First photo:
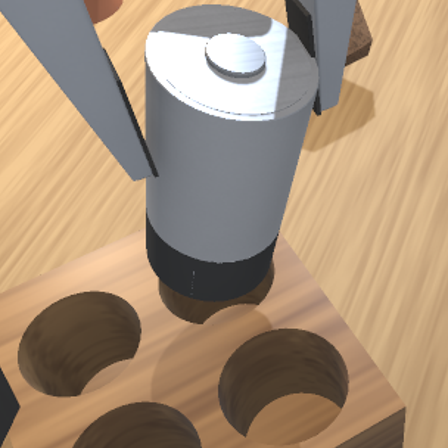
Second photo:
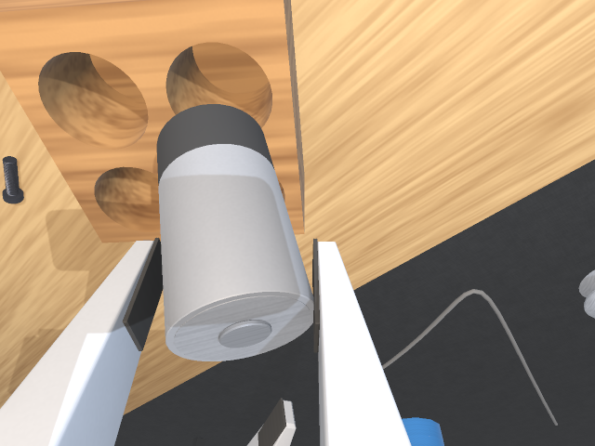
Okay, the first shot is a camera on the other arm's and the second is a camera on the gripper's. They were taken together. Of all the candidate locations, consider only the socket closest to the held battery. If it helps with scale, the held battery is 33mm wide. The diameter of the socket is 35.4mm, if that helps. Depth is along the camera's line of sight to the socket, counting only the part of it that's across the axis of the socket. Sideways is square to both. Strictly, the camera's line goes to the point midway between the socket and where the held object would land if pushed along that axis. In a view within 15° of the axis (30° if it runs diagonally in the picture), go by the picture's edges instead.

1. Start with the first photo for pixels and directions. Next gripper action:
Swing the held battery's rear end 15.7° left and 7.8° away from the camera, pivoting on its tip. Move the held battery 0.76 cm away from the camera. Then guide it straight in.
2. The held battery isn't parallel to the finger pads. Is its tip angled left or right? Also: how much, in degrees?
left, 14.9°
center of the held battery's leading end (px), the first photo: (210, 250)
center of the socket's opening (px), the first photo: (216, 275)
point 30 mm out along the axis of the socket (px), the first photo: (191, 206)
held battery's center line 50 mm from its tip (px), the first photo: (229, 104)
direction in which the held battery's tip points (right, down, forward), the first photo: [-0.24, 0.50, 0.83]
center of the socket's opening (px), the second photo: (219, 97)
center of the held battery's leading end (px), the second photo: (212, 148)
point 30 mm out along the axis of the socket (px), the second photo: (202, 145)
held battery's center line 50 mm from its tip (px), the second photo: (237, 287)
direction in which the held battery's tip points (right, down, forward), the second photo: [-0.25, -0.76, 0.60]
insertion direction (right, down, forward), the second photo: [0.01, -0.68, 0.73]
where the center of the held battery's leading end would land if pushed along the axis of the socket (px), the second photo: (222, 117)
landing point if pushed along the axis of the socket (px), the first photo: (225, 293)
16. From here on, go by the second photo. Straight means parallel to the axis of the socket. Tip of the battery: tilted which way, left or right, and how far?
17.3° to the left
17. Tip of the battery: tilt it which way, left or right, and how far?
17.3° to the right
